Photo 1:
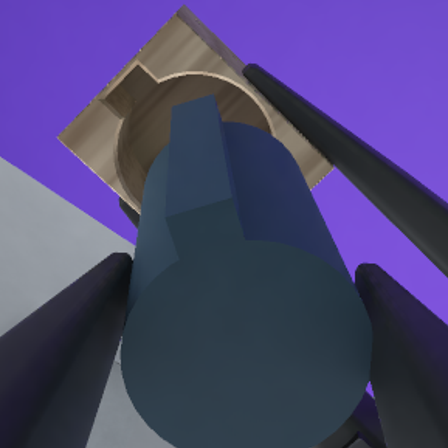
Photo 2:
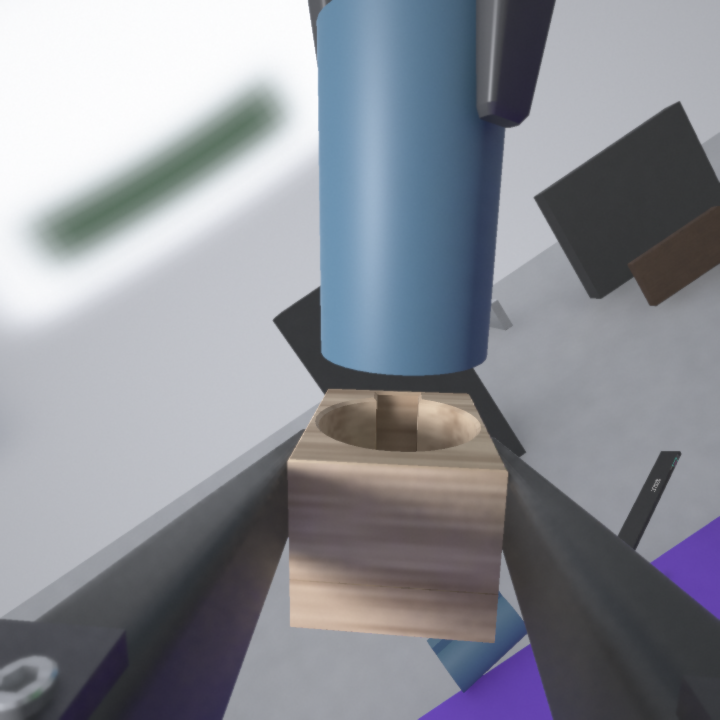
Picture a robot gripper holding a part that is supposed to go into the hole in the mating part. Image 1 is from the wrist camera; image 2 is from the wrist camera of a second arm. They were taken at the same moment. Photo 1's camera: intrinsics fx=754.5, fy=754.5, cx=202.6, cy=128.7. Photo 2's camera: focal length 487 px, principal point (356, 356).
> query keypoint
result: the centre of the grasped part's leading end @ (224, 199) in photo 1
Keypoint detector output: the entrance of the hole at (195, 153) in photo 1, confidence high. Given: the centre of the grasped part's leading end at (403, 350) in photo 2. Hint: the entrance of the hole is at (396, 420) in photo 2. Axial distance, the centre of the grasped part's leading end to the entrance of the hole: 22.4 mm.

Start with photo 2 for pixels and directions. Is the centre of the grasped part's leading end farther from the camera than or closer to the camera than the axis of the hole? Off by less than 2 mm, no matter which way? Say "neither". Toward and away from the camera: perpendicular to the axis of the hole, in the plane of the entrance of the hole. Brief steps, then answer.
Photo 2: tip at (403, 350), hole at (396, 420)
Photo 1: tip at (224, 199), hole at (195, 153)
Let g be the gap along the axis, d the offset away from photo 2's camera, and s the offset to the right in photo 2
s ≈ 1.1 mm
In photo 2 it looks 17.8 mm out along the axis: 0.95 g + 0.32 d = 17.8
In photo 1 it looks 9.2 mm across the axis (right is positive): -0.81 d + 0.59 s = 9.2
Solving: g = 22.3 mm, d = -10.6 mm
Final answer: closer

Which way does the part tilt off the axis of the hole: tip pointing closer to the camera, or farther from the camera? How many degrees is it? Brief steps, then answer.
Tip at (403, 350)
50 mm back along its center line: (409, 140)
If it were straight, that would be at (409, 143)
The difference has a component of 3.6 px closer to the camera
At about 1.0 px/mm, that's 3.6 / 1.0 = 3.6 mm
Its tail end leans asin(3.6 / 50) = 4° that way, so its tip points farther from the camera
Final answer: farther, 4 degrees

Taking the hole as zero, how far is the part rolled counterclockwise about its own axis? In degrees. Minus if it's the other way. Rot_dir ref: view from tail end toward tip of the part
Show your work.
Across its tip, its midline runs from (337, 339) to (480, 363)
Matched to the hole, that would run from (323, 348) to (485, 352)
So it's rolled about 29° clockwise
Final answer: -29
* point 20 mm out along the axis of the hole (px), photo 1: (192, 172)
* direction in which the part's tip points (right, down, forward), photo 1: [-0.03, -0.27, 0.96]
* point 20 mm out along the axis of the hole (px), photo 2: (399, 351)
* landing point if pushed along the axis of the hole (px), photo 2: (400, 433)
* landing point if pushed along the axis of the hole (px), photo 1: (224, 175)

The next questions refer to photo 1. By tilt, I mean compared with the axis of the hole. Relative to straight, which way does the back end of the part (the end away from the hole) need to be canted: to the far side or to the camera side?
Camera side
